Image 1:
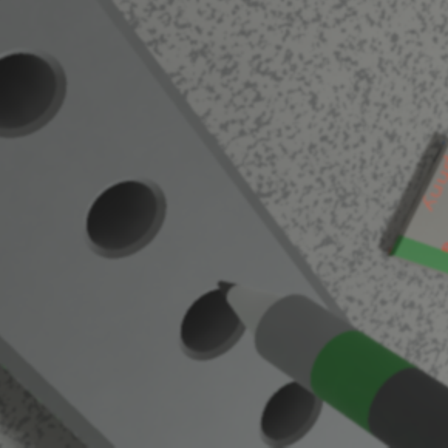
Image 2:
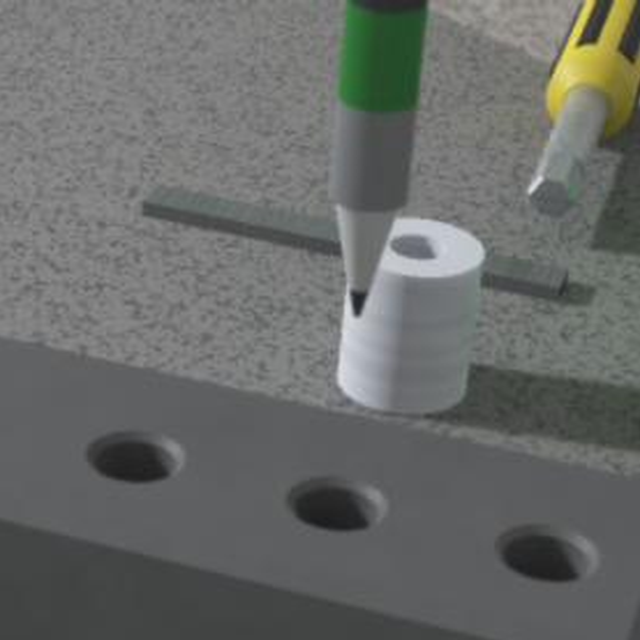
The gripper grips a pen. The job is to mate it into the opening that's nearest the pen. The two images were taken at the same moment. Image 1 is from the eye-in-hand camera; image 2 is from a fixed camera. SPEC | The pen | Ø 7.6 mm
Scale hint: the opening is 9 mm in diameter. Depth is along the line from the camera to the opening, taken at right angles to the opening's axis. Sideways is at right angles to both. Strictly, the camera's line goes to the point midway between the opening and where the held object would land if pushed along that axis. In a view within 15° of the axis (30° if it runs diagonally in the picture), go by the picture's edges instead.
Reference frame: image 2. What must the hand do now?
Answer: It's lined up and straight, so slide it straight in.
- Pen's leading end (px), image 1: (220, 283)
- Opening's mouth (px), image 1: (125, 217)
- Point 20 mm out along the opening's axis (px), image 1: (212, 276)
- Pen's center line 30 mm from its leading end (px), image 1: (383, 393)
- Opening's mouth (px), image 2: (336, 503)
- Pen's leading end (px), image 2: (356, 315)
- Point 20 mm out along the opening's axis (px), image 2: (354, 333)
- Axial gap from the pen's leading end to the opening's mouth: 21.9 mm
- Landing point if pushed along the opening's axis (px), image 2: (337, 502)
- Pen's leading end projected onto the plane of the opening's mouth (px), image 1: (124, 218)
